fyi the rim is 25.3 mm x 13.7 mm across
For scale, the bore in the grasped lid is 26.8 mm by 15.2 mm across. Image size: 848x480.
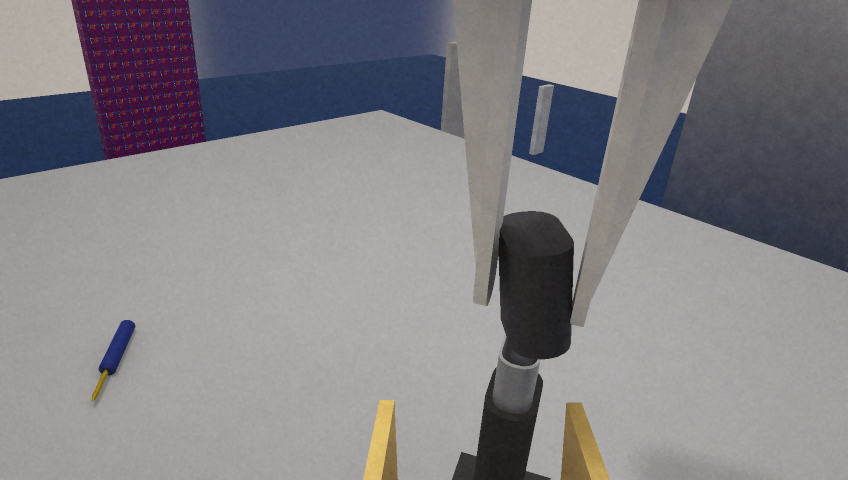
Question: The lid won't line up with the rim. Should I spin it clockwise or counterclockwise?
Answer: Spin it 21.5° clockwise.

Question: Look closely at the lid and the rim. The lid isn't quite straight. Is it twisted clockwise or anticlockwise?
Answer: anticlockwise

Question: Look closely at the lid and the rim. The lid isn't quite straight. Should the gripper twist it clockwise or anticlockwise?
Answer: clockwise

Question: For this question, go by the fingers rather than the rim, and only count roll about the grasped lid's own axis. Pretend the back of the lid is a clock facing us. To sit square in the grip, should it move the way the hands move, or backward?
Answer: It should move the way the hands move, 20.7°.

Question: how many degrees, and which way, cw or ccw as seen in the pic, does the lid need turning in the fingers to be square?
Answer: 20.7° cw

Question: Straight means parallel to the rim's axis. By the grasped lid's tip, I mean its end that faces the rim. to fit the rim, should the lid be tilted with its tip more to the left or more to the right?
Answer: left

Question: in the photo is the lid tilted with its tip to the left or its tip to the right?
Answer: right

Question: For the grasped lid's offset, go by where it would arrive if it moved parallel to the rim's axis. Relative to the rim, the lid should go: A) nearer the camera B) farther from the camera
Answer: B

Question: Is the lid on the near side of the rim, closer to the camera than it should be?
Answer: Yes

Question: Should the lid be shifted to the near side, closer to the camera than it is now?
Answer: No

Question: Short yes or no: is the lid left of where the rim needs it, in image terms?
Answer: No

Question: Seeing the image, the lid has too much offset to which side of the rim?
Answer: The right

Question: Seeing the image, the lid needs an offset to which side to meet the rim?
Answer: The left
